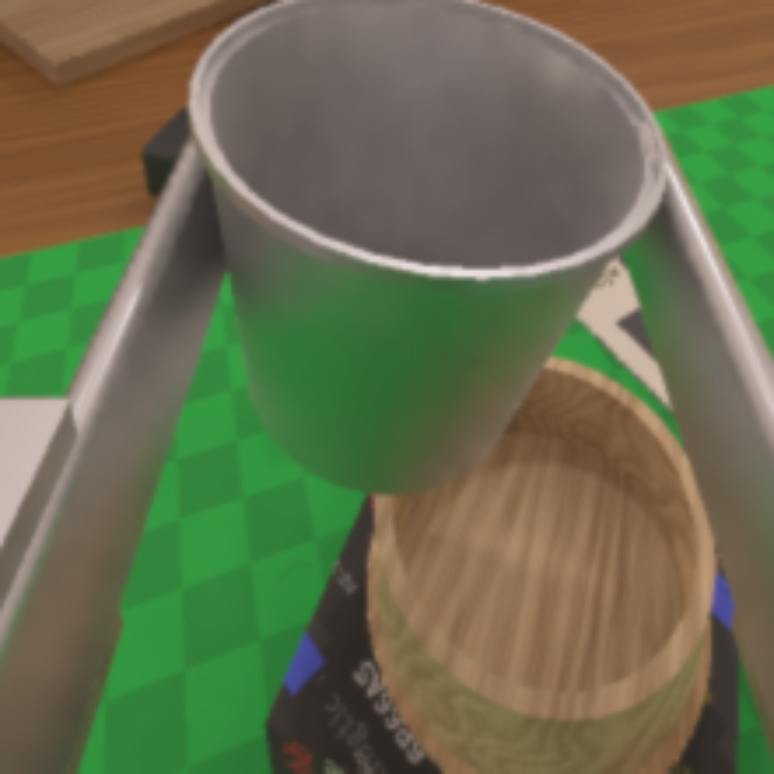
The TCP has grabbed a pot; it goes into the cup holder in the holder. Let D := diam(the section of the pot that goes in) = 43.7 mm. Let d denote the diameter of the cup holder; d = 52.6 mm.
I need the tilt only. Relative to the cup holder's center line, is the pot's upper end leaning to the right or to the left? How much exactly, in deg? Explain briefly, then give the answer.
Leading end at (383, 353)
50 mm back along its center line: (432, 95)
If it were straight, that would be at (375, 92)
The difference has a component of 56.2 px to the right
At about 7.13 px/mm, that's 56.2 / 7.13 = 7.9 mm
Its upper end leans asin(7.9 / 50) = 9° that way, so its leading end points to the left
Answer: Right, 9 degrees

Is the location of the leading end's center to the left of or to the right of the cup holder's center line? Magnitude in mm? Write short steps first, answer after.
Leading end at (383, 353), cup holder at (540, 499)
Gap along the axis ≈ 32.9 mm
Pushed straight in, it lands at (386, 487)
Its miss has a component of 153.9 px to the left
Scale that way ≈ 5.63 px/mm
Offset = 153.9 / 5.63 = 27.3 mm
Answer: Left, 27.3 mm

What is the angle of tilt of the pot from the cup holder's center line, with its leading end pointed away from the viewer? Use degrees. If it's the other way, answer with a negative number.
-1

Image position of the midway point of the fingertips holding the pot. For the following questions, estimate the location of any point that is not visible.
(427, 183)

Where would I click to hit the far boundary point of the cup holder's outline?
(531, 366)

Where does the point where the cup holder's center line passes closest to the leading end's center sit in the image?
(551, 364)
